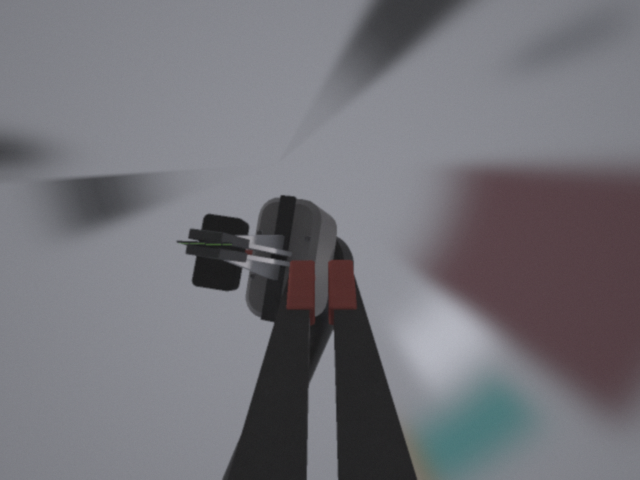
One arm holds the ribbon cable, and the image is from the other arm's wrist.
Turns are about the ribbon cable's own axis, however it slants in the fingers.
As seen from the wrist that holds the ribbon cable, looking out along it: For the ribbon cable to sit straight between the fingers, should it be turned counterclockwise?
Yes
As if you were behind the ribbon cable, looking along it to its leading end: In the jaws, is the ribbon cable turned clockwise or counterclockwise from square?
Clockwise
